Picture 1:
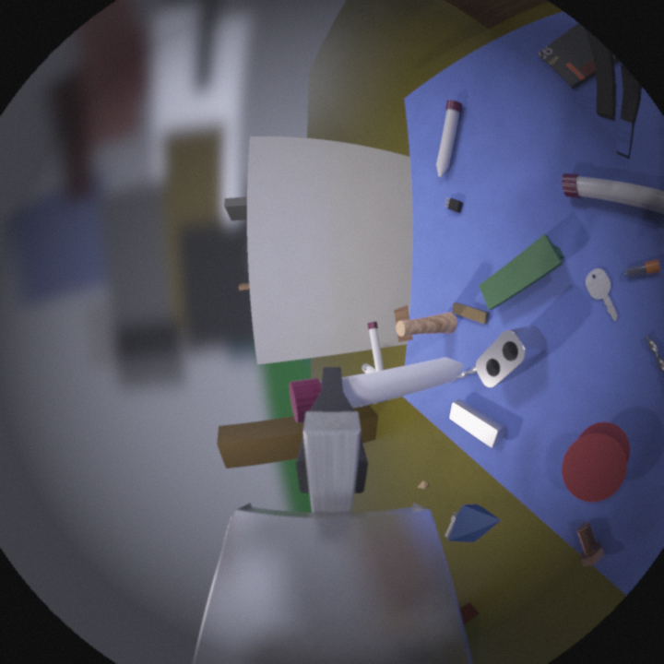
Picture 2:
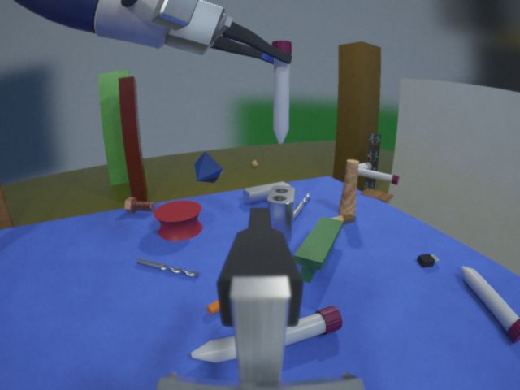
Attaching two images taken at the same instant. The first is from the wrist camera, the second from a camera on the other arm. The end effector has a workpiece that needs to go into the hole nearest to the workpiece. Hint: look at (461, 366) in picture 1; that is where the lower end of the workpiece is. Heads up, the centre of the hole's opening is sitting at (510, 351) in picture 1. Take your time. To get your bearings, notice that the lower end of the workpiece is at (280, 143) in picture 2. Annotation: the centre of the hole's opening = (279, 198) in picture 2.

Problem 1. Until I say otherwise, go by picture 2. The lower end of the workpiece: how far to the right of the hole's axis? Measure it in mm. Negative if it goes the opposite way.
-0.1
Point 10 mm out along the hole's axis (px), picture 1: (504, 352)
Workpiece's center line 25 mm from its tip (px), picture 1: (436, 372)
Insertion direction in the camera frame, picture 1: [0.95, -0.10, 0.30]
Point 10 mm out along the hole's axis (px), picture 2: (279, 190)
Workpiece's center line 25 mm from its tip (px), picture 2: (281, 122)
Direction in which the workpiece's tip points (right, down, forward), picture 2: [0.00, 0.93, 0.37]
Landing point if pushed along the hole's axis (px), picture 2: (279, 198)
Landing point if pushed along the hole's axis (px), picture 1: (510, 351)
